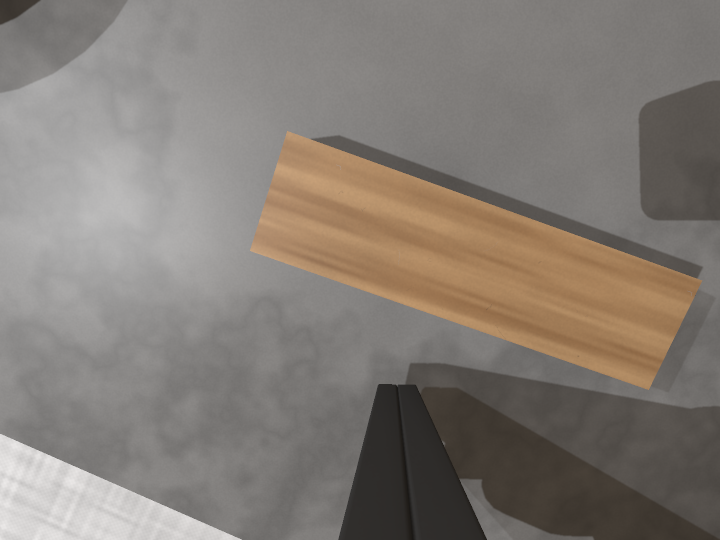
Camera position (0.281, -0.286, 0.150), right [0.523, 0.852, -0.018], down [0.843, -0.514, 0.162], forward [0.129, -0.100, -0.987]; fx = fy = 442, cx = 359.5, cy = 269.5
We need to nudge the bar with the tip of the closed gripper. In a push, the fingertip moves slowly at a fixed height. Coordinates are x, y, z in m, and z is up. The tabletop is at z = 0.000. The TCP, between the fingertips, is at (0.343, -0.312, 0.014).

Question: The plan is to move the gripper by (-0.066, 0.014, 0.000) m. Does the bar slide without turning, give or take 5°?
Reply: No
